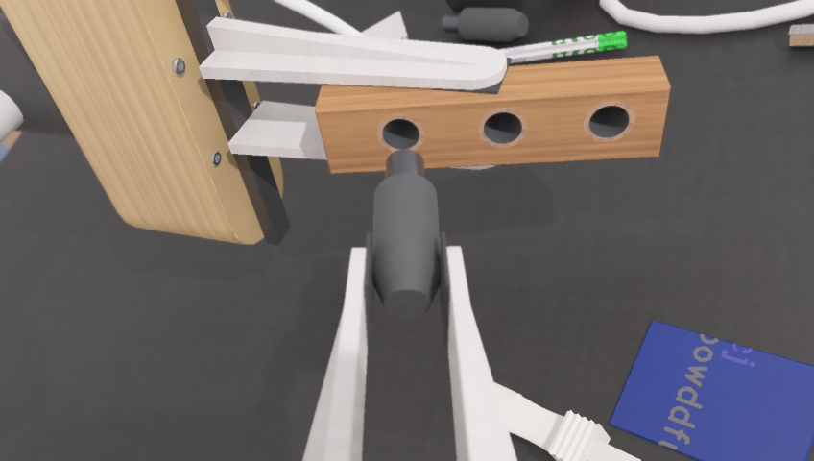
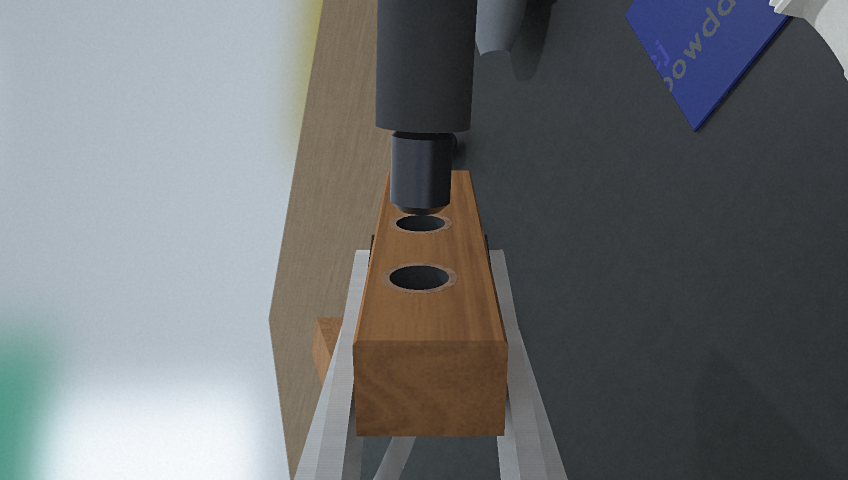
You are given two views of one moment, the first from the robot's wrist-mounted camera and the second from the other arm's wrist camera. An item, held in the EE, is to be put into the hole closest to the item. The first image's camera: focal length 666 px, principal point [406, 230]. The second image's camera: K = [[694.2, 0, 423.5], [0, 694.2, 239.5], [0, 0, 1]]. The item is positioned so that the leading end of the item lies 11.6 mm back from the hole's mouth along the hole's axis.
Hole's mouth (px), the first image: [400, 134]
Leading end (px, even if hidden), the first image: [405, 160]
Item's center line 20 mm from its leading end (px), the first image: [405, 213]
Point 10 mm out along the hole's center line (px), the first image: [397, 156]
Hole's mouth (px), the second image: [419, 277]
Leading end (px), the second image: [419, 209]
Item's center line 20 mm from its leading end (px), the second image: [424, 88]
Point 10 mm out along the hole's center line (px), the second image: [418, 222]
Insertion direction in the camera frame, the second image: [0.01, 0.93, 0.36]
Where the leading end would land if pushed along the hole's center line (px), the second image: [420, 272]
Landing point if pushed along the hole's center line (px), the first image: [408, 134]

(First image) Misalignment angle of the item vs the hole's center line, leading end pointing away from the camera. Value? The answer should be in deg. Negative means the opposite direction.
-1

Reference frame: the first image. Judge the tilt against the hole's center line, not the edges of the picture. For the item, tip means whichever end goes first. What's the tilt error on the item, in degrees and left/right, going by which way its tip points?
5° left

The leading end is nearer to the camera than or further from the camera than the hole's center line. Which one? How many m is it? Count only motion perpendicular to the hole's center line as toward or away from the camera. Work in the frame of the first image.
0.000 m
